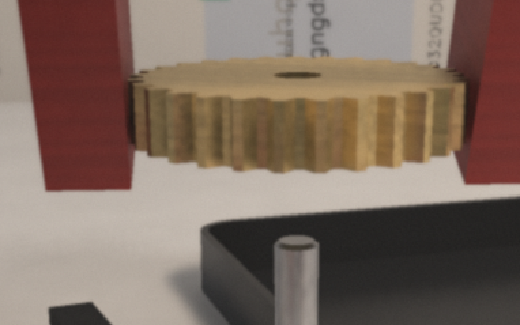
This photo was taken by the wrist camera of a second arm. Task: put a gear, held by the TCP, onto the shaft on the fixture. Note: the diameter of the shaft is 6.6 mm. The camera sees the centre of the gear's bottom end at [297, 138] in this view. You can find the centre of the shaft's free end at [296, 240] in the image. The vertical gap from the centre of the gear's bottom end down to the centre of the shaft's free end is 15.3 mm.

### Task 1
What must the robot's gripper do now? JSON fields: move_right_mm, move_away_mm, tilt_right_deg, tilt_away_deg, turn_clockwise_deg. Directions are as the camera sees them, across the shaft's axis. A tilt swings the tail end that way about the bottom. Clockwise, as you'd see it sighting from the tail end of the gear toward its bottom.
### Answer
{"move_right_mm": 0.0, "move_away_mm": -0.1, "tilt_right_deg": 0, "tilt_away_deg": 1, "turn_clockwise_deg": 0}
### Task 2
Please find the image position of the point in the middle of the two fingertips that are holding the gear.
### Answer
[294, 151]
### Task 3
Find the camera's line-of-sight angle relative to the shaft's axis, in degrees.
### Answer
75°
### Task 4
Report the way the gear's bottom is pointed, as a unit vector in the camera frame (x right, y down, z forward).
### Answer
[0.01, 0.93, 0.37]
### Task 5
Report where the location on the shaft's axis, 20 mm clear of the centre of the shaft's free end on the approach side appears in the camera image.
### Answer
[297, 105]
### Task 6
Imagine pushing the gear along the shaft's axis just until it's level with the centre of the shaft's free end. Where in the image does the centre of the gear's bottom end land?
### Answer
[296, 240]
